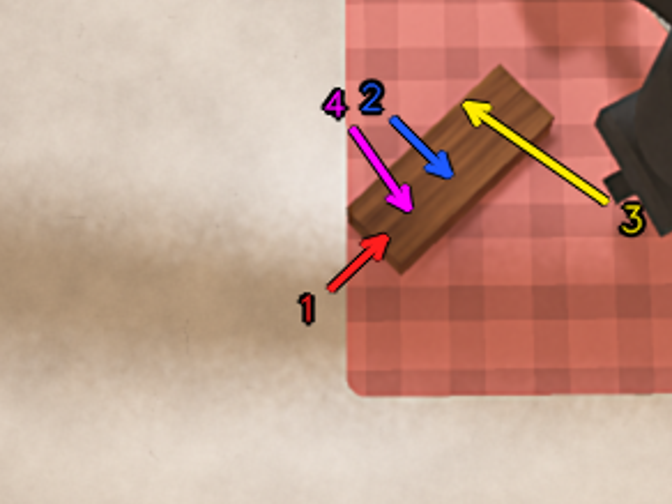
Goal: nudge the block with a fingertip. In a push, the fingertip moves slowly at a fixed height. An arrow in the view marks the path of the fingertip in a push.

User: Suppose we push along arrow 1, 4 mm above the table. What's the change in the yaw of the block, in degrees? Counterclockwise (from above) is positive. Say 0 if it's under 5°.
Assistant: 0
